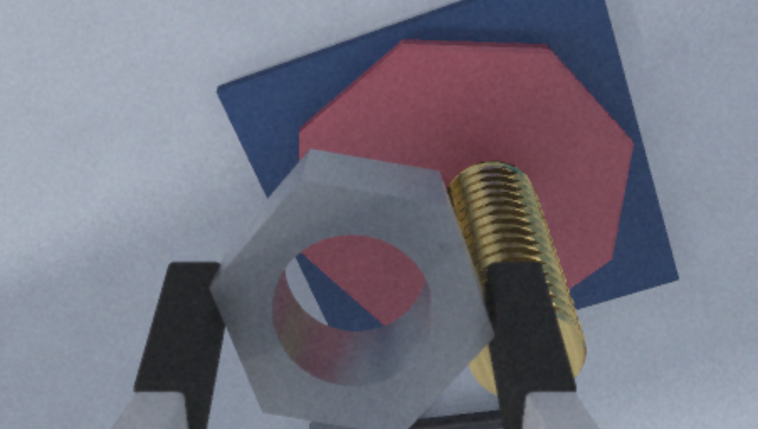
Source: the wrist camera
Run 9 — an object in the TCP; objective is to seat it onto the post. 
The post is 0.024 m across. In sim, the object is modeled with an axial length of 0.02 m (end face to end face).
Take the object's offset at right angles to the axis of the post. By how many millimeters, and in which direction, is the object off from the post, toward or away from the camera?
33.1 mm toward the camera
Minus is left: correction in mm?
29.0 mm
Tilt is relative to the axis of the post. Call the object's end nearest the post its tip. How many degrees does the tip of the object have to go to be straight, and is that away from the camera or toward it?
14°, toward the camera
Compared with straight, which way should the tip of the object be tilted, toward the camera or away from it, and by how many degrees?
Toward the camera, 14°
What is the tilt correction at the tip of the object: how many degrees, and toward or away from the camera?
14° toward the camera
